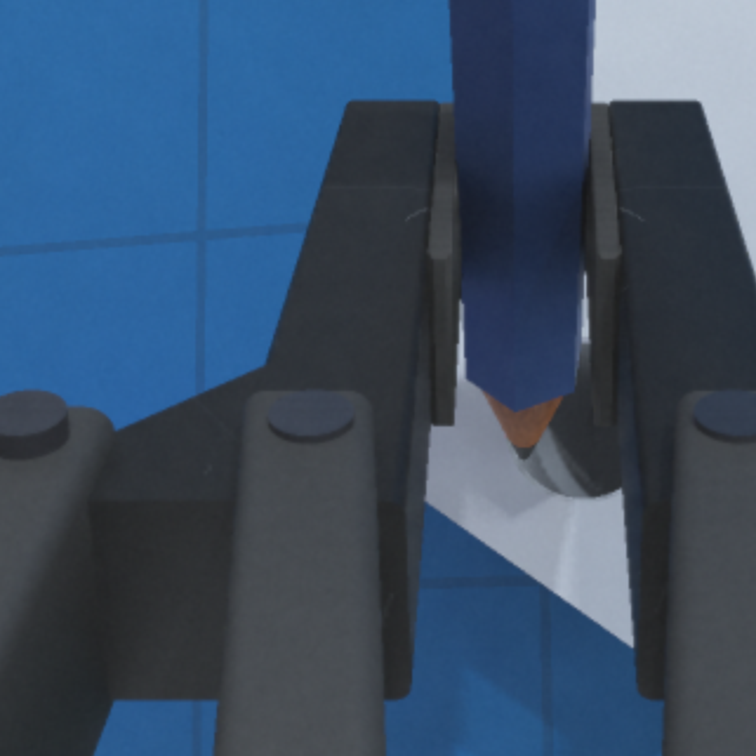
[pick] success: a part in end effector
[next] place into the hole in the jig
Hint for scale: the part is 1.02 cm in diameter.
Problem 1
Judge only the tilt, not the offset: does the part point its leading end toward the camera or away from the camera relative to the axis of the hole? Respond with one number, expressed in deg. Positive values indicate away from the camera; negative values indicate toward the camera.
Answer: 8

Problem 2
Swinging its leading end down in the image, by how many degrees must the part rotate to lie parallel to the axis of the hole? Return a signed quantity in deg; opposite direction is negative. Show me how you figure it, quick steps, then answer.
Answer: Leading end at (524, 454)
50 mm back along its center line: (524, 97)
If it were straight, that would be at (302, 393)
The difference has a component of 353.0 px up in the image
At about 15.02 px/mm, that's 353.0 / 15.02 = 23.5 mm
Its back end leans asin(23.5 / 50) = 28° that way, so its leading end points down in the image
Final answer: -28

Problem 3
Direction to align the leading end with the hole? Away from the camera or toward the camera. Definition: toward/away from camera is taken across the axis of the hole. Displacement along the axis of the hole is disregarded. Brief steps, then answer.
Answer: Leading end at (524, 454), hole at (583, 419)
Gap along the axis ≈ 0.4 mm
Pushed straight in, it lands at (525, 455)
Its miss has a component of 44.8 px away from the camera
Scale that way ≈ 11.0 px/mm
Offset = 44.8 / 11.0 = 4.1 mm
Final answer: toward

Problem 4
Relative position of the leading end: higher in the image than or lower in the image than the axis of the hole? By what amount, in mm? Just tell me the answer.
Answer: lower, 4.5 mm

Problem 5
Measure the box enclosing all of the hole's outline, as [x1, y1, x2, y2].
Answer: [508, 342, 659, 497]

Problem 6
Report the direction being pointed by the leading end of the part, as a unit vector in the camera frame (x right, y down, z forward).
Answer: [0.00, 0.57, 0.82]

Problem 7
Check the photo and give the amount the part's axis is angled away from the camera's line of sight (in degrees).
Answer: 29°

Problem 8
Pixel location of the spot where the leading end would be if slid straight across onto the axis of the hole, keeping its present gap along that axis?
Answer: (582, 419)
